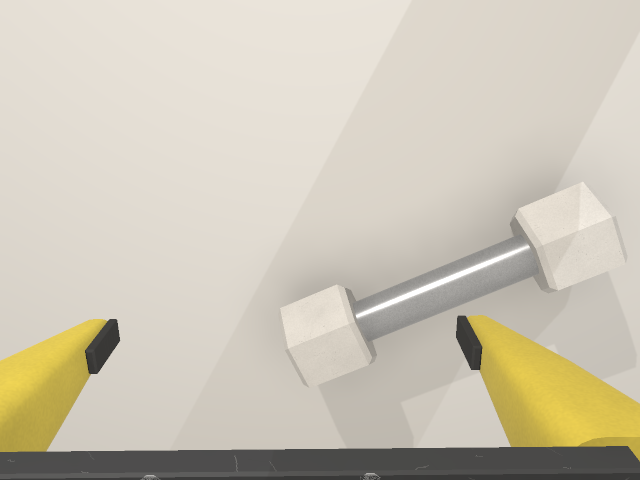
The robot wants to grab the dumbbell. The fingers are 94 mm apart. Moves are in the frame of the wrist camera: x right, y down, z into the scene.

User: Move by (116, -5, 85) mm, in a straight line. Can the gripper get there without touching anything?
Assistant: Yes
